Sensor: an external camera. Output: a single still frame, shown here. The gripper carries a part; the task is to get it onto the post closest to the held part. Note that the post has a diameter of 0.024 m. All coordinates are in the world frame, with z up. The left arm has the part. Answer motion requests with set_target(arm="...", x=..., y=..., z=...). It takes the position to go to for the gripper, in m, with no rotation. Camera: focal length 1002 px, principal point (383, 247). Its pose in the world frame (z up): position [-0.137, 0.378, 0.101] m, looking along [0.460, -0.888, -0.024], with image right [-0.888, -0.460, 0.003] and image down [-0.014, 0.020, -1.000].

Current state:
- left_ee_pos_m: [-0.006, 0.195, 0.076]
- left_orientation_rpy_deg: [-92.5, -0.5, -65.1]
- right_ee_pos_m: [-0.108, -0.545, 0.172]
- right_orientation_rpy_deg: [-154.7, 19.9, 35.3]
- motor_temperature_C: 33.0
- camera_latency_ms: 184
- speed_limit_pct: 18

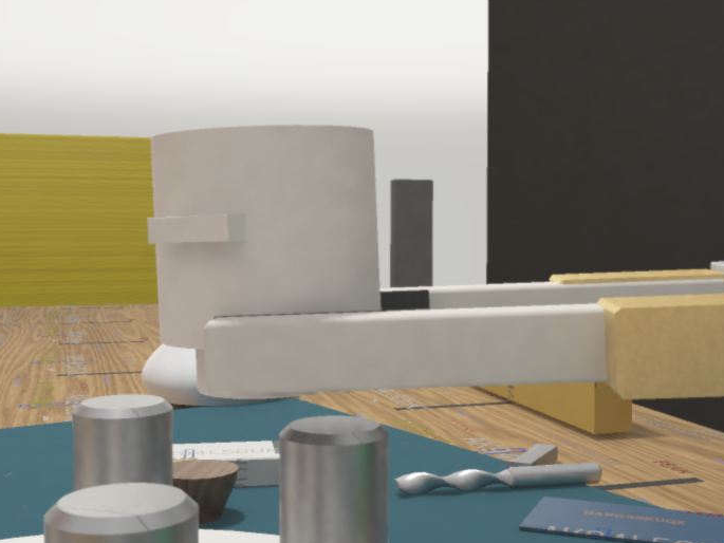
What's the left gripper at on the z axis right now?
0.076 m
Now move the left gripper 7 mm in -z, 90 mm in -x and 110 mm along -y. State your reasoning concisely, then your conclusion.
Now at [-0.006, 0.195, 0.076]
Move by [-0.090, -0.110, -0.007]
x: -0.006 - 0.090 = -0.096
y: 0.195 - 0.110 = 0.085
z: 0.076 - 0.007 = 0.069
Answer: set_target(arm="left", x=-0.096, y=0.085, z=0.069)
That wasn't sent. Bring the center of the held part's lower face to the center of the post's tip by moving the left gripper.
set_target(arm="left", x=-0.020, y=0.192, z=0.068)
